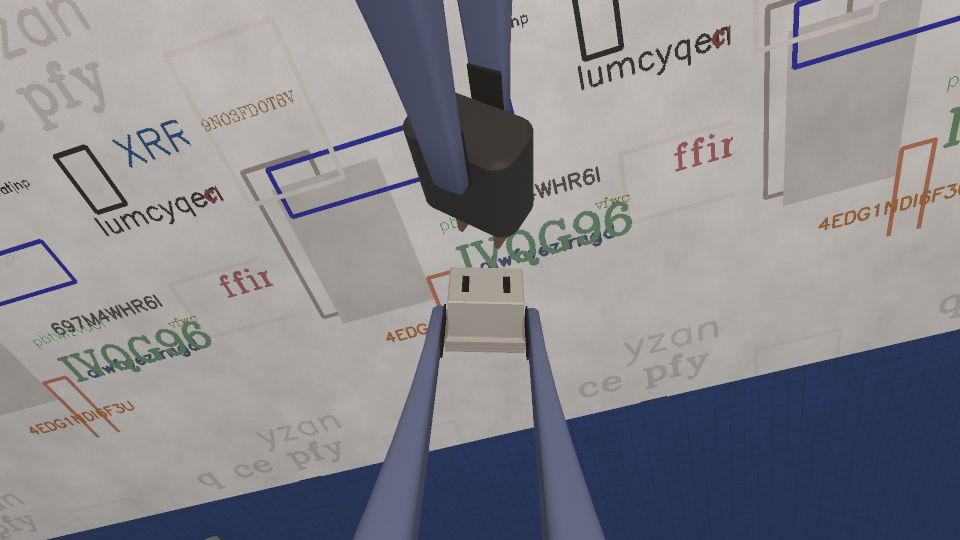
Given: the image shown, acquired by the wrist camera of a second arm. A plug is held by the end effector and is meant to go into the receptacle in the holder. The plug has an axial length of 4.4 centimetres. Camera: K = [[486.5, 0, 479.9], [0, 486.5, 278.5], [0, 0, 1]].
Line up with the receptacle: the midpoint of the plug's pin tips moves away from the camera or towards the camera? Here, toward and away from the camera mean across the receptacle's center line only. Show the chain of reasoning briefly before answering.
Tip at [484, 232], receptacle at [486, 284]
Gap along the axis ≈ 13.9 mm
Pushed straight in, it lands at [483, 265]
Its miss has a component of 18.6 px away from the camera
Scale that way ≈ 2.25 px/mm
Offset = 18.6 / 2.25 = 8.3 mm
Final answer: towards
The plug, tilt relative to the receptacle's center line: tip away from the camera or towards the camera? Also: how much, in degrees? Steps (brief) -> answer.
If it were straight, the plug would be seen about 50° from end-on
It's seen about 33° from end-on
Its tail end leans 50 - 33 = 17° towards the camera, so its tip points away from the camera
Final answer: away, 17°
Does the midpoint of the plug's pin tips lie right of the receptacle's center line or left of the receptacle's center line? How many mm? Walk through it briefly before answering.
Tip at [484, 232], receptacle at [486, 284]
Gap along the axis ≈ 13.9 mm
Pushed straight in, it lands at [483, 265]
Its miss has a component of 3.1 px left
Scale that way ≈ 3.17 px/mm
Offset = 3.1 / 3.17 = 1.0 mm
Final answer: left, 1.0 mm
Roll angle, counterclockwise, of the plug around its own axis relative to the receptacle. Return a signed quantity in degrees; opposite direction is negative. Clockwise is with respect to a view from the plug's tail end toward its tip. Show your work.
Across its tip, its midline runs from [464, 223] to [504, 242]
Matched to the receptacle, that would run from [460, 233] to [507, 231]
So it's rolled about 31° clockwise
Final answer: -31
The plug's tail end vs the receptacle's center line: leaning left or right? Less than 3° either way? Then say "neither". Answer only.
left
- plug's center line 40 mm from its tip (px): [468, 137]
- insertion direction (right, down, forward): [-0.01, 0.70, 0.72]
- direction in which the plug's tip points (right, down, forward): [0.10, 0.46, 0.88]
